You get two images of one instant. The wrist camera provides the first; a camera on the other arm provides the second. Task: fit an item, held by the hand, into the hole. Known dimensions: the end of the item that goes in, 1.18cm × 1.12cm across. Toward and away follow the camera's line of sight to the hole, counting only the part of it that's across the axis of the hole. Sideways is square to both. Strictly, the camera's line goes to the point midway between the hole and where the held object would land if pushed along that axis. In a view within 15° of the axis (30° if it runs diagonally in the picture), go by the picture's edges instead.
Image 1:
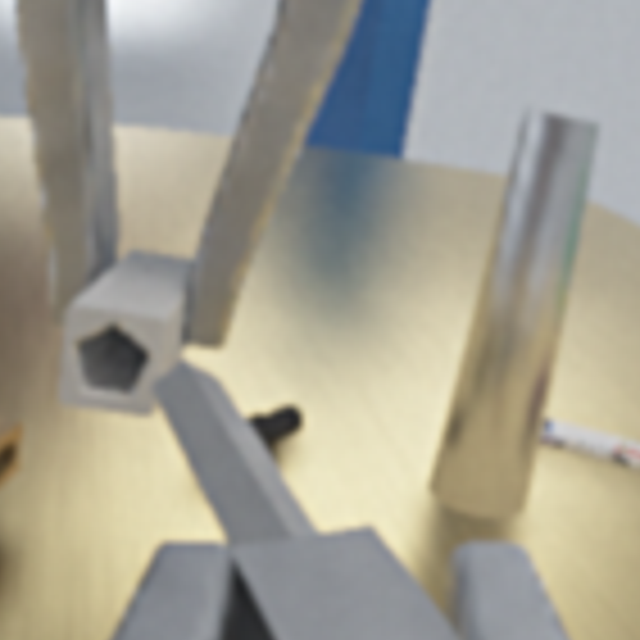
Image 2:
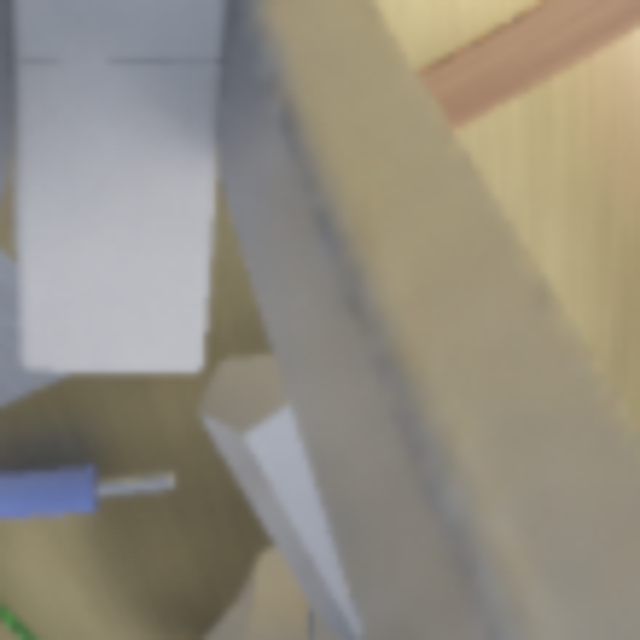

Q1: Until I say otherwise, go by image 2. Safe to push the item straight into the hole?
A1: No. Swing the item's rear end 21° left and 6° to the near side, pivoting on its tip. Twist it 10° clockwise, as seen from its rear end. Move the item 15.3 mm left. Then guide it straight in.

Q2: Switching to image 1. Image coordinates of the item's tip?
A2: x=185, y=391

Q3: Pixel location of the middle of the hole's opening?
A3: x=110, y=362

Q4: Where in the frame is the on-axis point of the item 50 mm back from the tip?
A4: x=275, y=550

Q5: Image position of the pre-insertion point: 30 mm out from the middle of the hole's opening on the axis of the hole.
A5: x=72, y=416

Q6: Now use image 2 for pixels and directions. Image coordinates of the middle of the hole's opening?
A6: x=112, y=308

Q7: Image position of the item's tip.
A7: x=249, y=391

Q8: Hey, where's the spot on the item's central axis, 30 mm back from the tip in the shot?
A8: x=316, y=519

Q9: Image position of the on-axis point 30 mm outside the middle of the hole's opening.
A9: x=109, y=480

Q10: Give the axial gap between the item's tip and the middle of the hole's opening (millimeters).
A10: 12.3 mm

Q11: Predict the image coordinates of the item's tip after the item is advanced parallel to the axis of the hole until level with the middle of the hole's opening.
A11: x=257, y=314

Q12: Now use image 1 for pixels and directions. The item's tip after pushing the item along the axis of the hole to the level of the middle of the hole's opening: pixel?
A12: x=194, y=371

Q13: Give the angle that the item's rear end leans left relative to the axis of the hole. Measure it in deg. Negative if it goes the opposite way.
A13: -21

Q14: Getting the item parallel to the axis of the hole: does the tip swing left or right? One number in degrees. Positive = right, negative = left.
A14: 21
